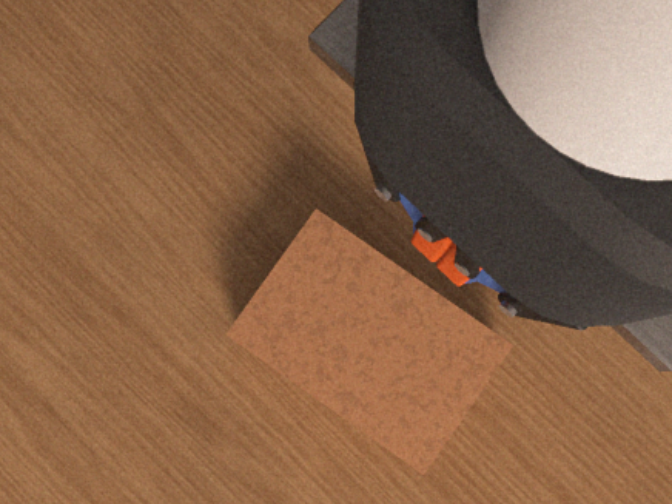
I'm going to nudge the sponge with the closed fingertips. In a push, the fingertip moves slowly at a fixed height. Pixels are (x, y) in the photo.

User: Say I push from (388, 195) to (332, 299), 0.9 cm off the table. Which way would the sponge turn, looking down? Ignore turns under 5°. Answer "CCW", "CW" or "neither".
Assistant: CCW

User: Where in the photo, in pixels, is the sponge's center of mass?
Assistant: (367, 342)
